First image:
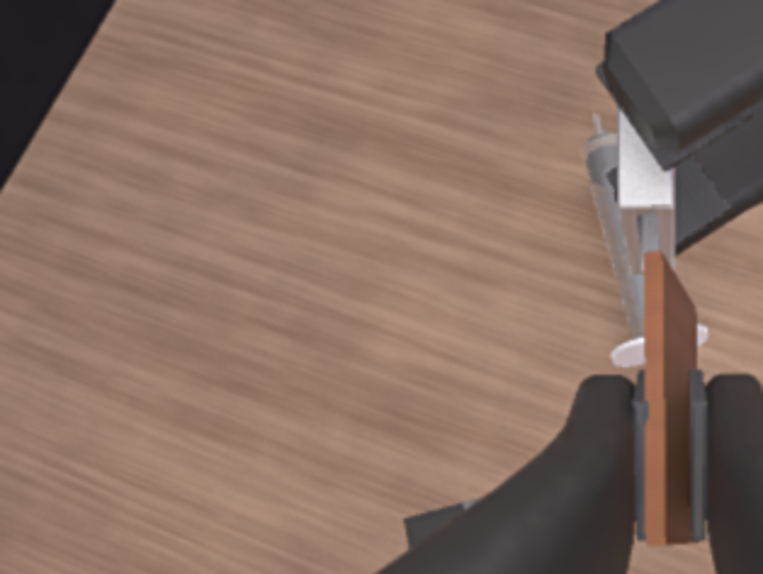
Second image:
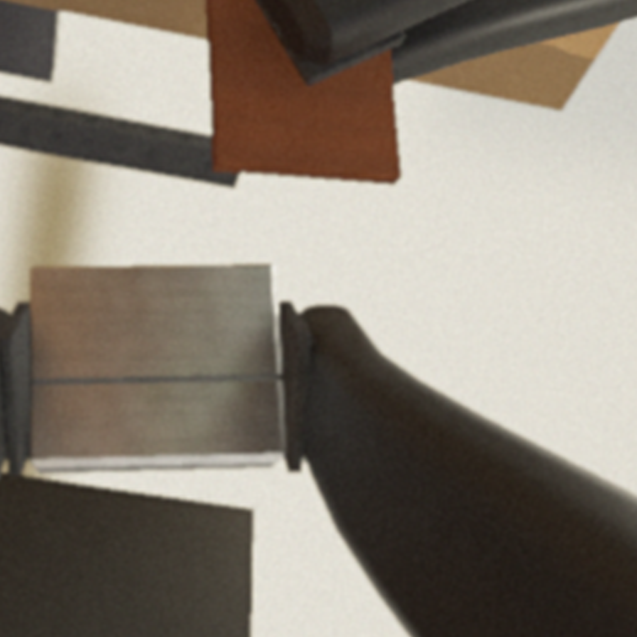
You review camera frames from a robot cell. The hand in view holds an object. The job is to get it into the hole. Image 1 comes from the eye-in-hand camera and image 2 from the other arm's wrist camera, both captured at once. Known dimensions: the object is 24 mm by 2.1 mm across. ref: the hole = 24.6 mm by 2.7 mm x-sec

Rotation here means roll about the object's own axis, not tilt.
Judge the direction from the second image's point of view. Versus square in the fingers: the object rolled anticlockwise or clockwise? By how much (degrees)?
clockwise, 10°
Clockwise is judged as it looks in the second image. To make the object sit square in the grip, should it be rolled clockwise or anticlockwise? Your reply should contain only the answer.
anticlockwise
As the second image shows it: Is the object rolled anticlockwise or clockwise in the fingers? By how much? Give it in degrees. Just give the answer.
clockwise, 10°
